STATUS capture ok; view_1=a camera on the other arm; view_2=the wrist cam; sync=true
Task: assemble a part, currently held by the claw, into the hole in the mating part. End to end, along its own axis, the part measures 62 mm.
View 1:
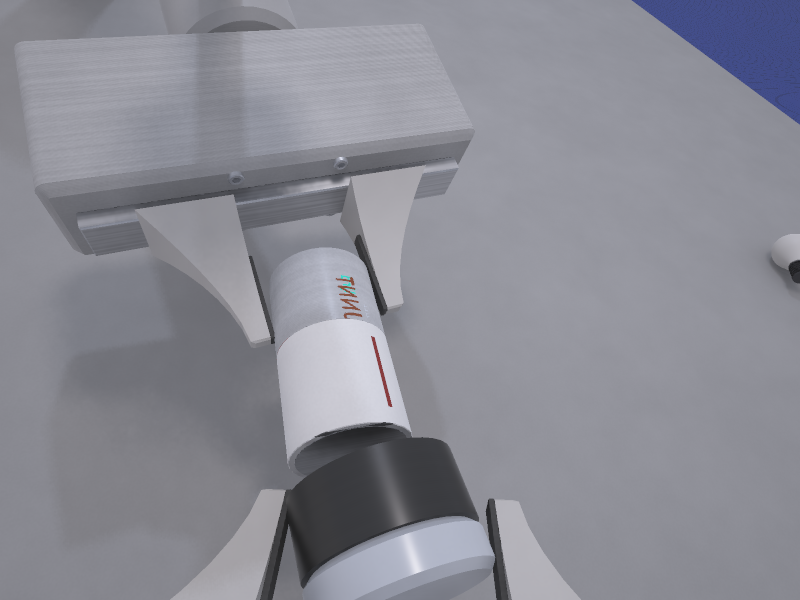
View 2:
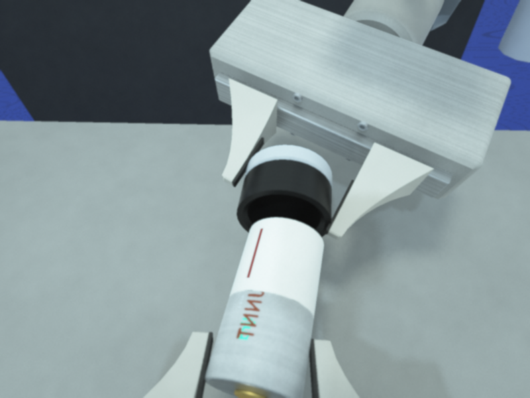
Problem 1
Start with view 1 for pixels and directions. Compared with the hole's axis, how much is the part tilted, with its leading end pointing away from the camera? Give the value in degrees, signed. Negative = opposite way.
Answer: 0

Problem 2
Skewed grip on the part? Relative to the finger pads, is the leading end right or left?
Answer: Left

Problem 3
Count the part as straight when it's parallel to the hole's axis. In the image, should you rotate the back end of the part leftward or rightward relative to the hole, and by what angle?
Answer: Leftward, 5°

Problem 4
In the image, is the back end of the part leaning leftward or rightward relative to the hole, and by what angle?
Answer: Rightward, 5°
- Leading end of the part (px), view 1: (352, 454)
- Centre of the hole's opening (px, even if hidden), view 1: (371, 481)
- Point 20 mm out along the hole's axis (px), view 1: (350, 411)
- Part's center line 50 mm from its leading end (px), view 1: (324, 307)
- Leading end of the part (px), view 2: (286, 240)
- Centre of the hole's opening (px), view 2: (283, 220)
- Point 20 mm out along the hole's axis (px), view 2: (278, 260)
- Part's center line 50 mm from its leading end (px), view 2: (259, 359)
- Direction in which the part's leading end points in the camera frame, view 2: [0.22, -0.76, 0.61]
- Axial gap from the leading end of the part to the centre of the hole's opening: 8.8 mm
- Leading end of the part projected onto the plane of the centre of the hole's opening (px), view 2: (288, 223)
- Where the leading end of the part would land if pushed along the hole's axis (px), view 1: (361, 486)
